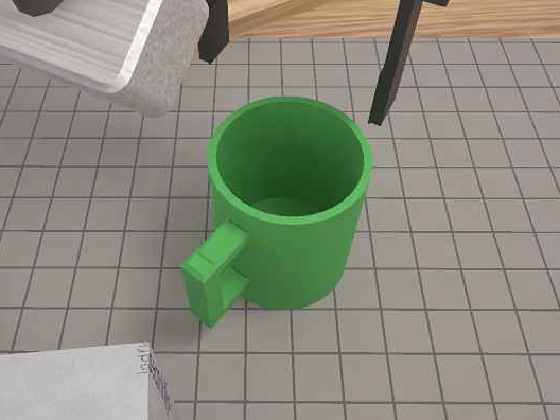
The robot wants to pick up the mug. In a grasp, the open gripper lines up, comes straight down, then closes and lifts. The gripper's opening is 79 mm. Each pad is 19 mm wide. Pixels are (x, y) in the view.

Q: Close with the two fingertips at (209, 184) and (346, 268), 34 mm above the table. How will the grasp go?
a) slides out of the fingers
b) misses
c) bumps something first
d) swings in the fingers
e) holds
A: e
